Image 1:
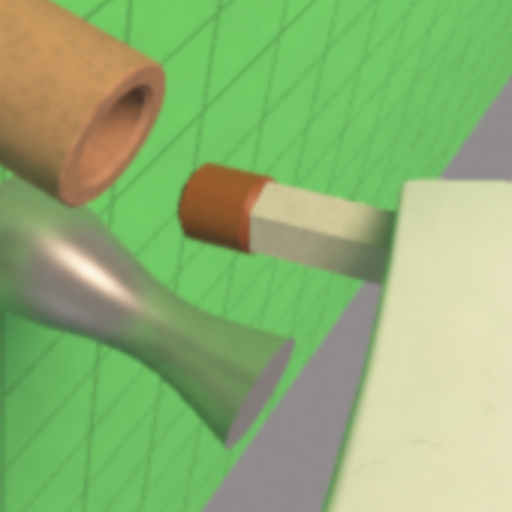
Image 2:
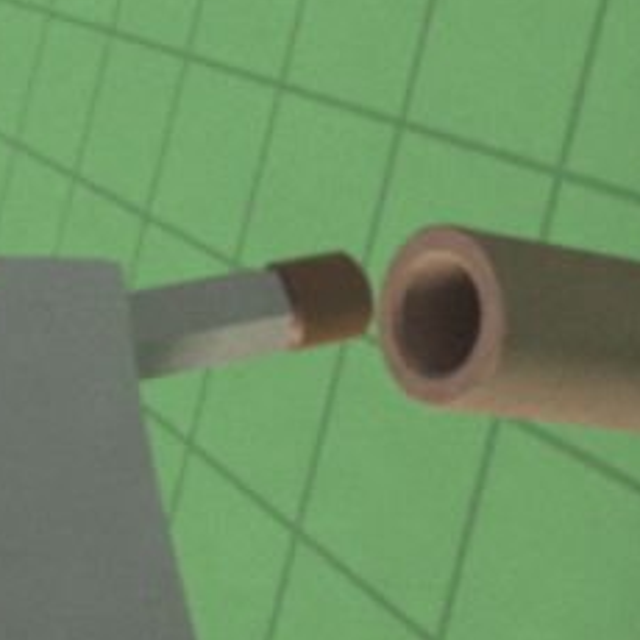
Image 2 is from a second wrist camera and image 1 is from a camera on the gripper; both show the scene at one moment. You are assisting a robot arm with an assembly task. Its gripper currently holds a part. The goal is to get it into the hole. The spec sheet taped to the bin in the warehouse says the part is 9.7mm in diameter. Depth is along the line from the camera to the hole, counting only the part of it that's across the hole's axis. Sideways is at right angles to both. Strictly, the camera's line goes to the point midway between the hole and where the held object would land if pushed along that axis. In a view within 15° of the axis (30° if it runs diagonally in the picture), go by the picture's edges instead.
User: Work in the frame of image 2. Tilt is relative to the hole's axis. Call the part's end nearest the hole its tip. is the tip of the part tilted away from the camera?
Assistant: no

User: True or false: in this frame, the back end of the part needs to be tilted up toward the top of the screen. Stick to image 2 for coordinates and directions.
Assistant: True

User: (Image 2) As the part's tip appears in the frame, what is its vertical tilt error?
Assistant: Tip tilted up

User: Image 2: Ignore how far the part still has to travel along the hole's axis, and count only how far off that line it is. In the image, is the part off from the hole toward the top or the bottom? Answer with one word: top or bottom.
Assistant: top

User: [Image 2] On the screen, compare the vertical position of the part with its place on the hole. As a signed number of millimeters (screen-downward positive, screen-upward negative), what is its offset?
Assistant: -1.0 mm

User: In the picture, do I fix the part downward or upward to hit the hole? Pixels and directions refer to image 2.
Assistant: Fix it downward in the picture.

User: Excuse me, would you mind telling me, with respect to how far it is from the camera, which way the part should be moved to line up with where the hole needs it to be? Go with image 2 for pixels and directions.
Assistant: Farther from the camera

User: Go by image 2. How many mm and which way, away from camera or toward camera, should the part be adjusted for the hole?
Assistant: 1.5 mm away from the camera.

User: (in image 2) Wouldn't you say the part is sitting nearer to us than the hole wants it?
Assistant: Yes
